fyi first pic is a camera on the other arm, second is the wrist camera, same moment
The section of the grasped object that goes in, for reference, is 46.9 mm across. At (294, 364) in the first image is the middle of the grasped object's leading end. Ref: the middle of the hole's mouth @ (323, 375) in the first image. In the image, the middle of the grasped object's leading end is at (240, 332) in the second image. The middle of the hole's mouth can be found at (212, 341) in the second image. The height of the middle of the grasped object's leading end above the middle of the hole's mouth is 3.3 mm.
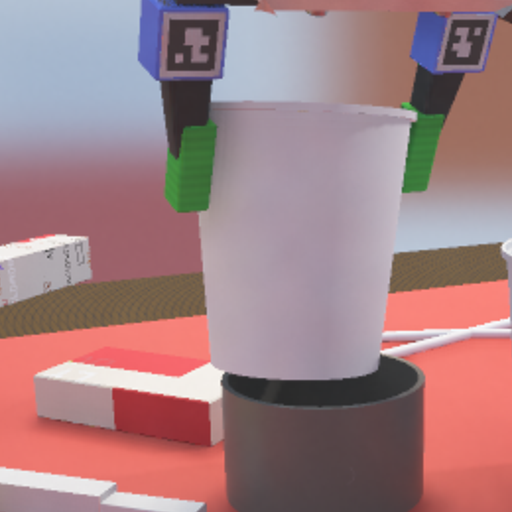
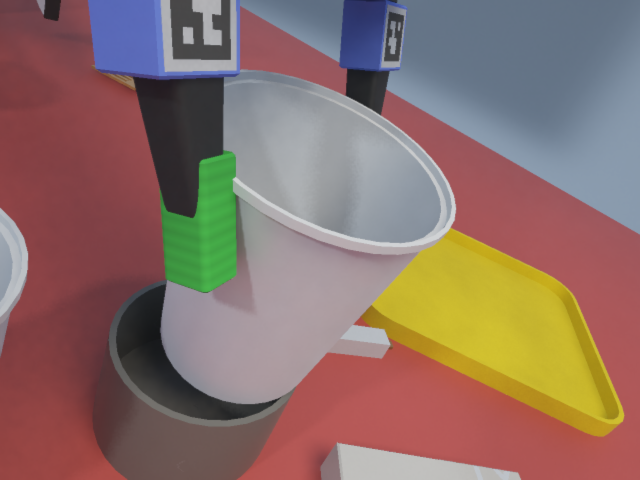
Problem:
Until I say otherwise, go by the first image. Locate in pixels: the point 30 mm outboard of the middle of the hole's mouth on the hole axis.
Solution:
(321, 271)

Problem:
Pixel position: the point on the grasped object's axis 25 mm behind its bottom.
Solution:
(297, 275)

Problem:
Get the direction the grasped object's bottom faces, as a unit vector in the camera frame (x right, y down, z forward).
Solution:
[-0.03, 0.98, 0.19]

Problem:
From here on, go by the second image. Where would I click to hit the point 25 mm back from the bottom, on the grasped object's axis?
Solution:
(266, 278)

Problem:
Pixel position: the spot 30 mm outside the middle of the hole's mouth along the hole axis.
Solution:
(240, 265)

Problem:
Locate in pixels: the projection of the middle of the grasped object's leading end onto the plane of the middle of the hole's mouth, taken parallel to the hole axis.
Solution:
(237, 339)

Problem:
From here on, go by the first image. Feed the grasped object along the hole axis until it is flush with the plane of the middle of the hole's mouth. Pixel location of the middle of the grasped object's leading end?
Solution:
(295, 375)

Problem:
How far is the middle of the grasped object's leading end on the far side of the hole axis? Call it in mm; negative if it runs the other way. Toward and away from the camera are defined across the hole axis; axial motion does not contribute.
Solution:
1.2

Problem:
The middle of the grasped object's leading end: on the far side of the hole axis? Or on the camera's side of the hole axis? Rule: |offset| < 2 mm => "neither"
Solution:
neither

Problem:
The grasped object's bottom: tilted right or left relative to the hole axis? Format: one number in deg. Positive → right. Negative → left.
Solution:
-3

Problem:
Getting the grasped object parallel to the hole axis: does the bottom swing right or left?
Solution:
right

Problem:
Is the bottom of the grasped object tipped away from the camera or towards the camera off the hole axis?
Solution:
towards

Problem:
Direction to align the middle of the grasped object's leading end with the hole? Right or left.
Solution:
right

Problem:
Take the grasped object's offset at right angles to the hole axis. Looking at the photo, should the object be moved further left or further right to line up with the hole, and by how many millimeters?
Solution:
Further right, 7.8 mm
